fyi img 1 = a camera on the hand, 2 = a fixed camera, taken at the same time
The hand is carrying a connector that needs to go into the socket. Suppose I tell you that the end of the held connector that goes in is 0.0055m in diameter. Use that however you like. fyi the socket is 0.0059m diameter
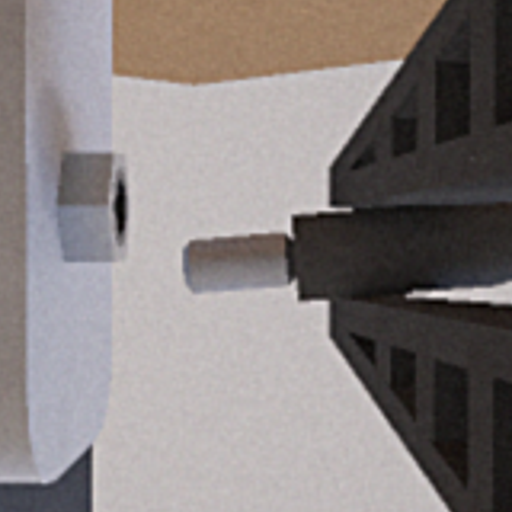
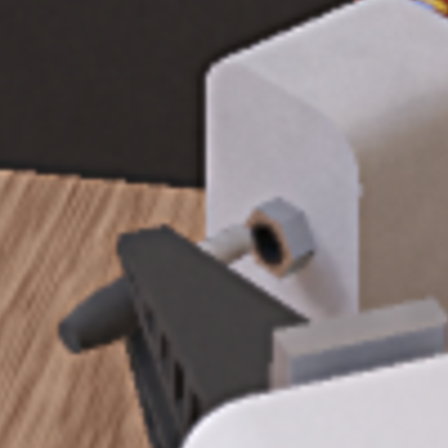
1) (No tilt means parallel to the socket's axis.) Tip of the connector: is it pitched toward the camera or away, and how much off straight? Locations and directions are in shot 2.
Toward, 3°
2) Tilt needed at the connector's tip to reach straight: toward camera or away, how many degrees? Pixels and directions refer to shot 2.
Away, 3°
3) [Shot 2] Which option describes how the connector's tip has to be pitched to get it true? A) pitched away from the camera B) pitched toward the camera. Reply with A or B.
A
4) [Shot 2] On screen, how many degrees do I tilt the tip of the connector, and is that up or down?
4°, down
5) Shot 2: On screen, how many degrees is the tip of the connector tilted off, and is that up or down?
4°, up
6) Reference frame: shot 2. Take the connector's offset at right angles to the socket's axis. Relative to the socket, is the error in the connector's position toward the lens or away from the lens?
Toward the lens
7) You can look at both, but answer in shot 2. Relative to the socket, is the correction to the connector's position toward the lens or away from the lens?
Away from the lens
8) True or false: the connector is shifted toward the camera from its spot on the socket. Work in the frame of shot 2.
True
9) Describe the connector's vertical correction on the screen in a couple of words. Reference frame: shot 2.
Move it down
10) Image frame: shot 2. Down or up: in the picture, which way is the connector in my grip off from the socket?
up
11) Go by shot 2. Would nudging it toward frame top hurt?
Yes
